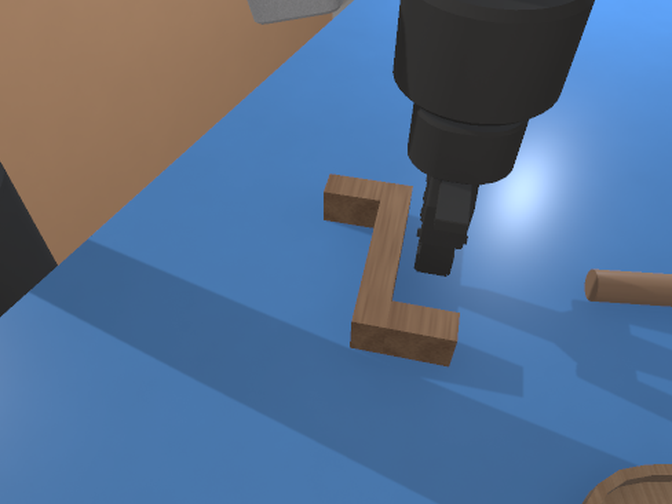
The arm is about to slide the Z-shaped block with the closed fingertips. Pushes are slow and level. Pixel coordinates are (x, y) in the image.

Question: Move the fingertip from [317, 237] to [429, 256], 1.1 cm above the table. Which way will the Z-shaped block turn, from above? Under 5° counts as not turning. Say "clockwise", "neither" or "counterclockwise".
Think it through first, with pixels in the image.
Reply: In the image, it goes mostly right.
The center of mass is at [383, 261].
The push's line passes above the center of mass.
Pushing right, above the center of mass, turns it clockwise.
Answer: clockwise
